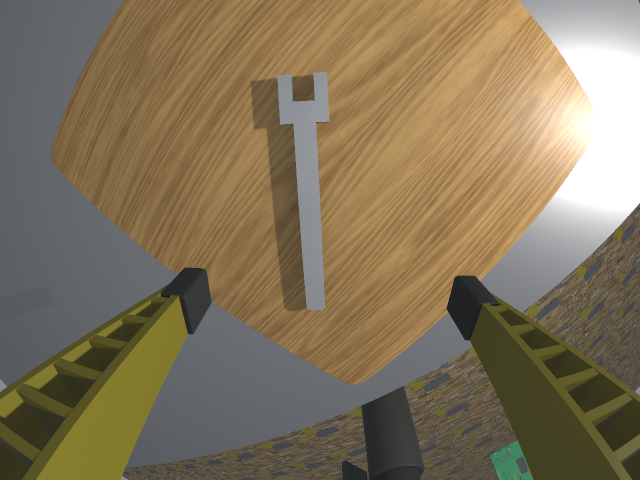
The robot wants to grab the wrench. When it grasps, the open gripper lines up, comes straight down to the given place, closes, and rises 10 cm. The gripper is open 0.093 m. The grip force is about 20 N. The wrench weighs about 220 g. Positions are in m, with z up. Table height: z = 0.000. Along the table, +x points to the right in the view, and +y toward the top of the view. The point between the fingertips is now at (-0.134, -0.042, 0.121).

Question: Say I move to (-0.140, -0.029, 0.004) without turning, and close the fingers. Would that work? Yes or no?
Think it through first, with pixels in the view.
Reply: Open fingertips: (255, 189) and (382, 193)
Their height above the table: 0.004 m
Way in: clear.
The fingers overlap it by 0.005 m from their tips.
Width at the pads: 0.015 m
Once gripped, the pads press on it head-on.
Weight: about 220 g
Center of mass: (308, 189), 0.001 m horizontally from the middle of where it's gripped
The pads can hold that.
Answer: Yes
